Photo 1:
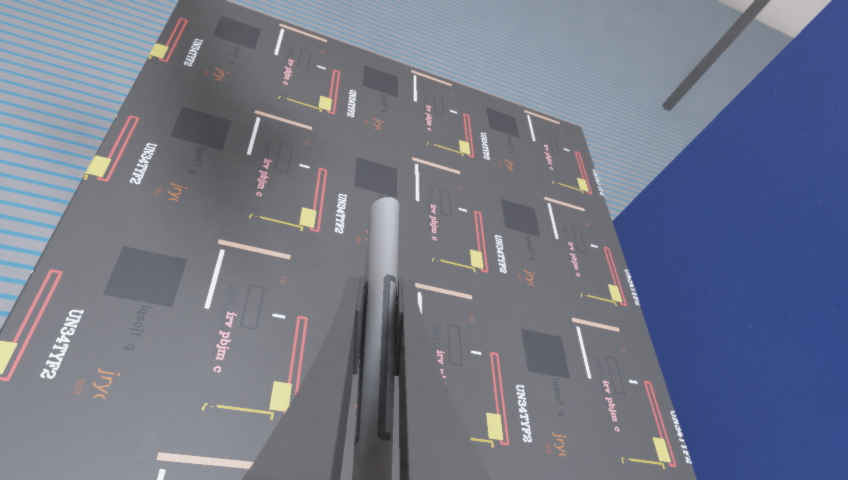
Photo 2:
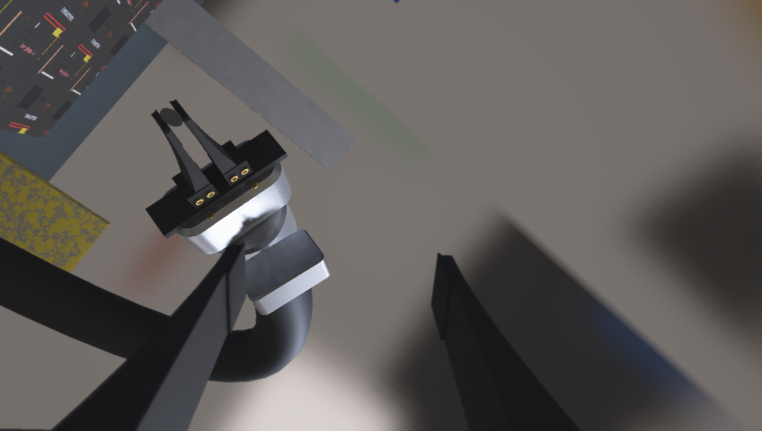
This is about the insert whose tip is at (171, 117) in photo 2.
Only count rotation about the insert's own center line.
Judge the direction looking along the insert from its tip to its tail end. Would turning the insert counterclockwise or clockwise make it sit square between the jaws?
clockwise
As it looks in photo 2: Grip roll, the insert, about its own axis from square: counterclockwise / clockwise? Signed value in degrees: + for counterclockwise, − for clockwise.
21
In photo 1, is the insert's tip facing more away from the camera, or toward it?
away
